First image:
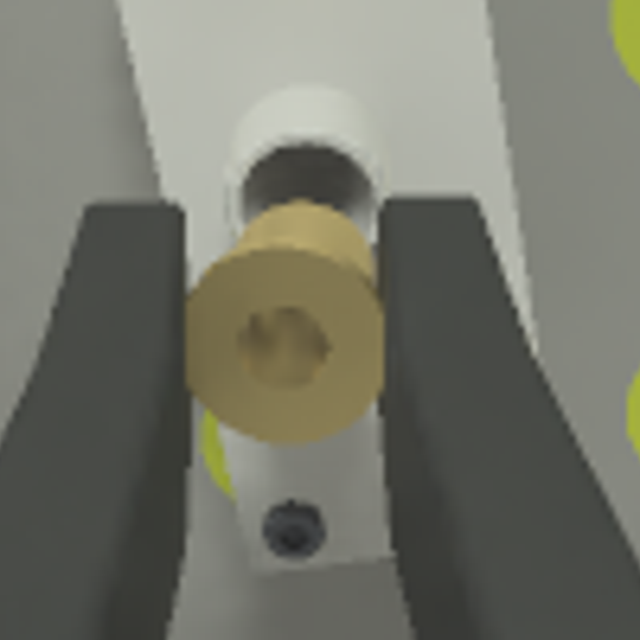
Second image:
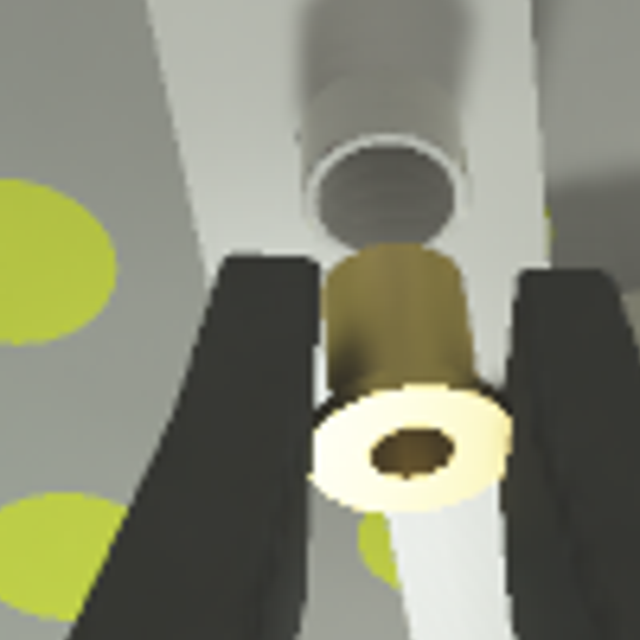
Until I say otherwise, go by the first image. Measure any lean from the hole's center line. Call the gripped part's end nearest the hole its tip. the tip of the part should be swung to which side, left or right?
left
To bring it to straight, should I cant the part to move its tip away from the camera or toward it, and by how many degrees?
Tip toward the camera, 8°
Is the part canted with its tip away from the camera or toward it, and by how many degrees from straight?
Tip away from the camera, 8°
